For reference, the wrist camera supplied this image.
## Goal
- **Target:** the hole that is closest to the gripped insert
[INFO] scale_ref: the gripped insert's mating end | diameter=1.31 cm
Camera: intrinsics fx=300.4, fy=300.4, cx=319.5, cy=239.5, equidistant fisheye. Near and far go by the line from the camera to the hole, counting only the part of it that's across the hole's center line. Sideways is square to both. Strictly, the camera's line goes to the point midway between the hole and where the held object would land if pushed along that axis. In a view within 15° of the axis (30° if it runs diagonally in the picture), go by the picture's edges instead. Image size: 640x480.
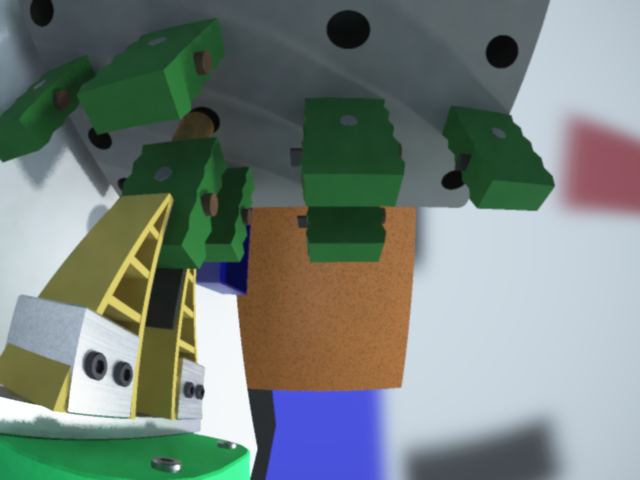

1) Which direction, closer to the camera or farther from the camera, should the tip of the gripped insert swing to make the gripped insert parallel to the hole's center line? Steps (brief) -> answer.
If it were straight, the gripped insert would be seen about 39° from end-on
It's seen about 41° from end-on
Its rear end leans 41 - 39 = 2° farther from the camera, so its tip points closer to the camera
Final answer: Farther
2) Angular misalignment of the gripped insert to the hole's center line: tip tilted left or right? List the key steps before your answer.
Tip at (197, 125)
30 mm back along its center line: (173, 184)
If it were straight, that would be at (171, 181)
The difference has a component of 2.5 px right
At about 3.09 px/mm, that's 2.5 / 3.09 = 0.8 mm
Its rear end leans asin(0.8 / 30) = 2° that way, so its tip points left
Final answer: Left
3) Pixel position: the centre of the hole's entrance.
(203, 121)
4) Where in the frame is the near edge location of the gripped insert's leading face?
(203, 113)
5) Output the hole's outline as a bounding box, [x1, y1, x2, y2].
[187, 106, 220, 134]
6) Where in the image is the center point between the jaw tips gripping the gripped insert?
(160, 218)
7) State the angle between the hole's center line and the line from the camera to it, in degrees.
38
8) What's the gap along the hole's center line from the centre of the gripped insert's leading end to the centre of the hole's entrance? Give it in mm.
2.4 mm
